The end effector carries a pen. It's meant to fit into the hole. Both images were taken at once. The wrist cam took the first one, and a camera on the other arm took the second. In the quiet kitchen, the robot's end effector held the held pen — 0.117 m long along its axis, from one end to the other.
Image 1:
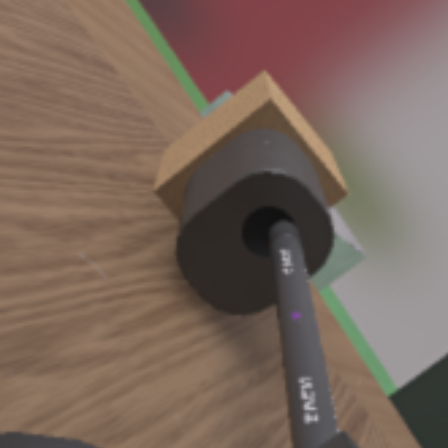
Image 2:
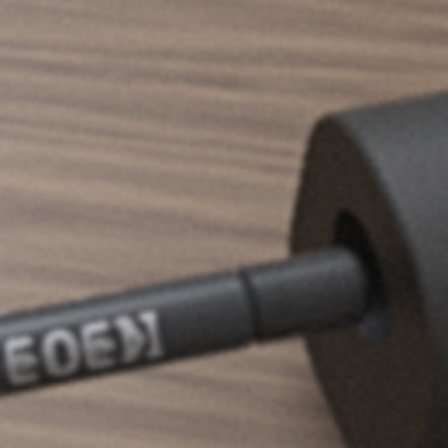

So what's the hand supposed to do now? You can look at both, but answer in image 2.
Shift the pen 3.3 mm away from the viewer. Then slide it straight in.
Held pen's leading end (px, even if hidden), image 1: (283, 234)
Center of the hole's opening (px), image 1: (268, 232)
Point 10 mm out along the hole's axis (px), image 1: (270, 246)
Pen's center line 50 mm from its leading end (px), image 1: (296, 319)
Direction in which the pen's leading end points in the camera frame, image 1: [0.02, -0.27, 0.96]
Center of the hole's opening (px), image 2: (360, 277)
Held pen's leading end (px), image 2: (359, 284)
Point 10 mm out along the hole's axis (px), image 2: (258, 298)
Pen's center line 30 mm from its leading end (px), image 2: (45, 346)
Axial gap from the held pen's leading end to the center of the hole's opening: 1.4 mm
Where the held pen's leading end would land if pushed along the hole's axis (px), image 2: (373, 281)
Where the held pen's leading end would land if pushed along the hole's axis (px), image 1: (283, 233)
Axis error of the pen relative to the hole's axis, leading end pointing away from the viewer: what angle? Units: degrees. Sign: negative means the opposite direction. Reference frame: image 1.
0
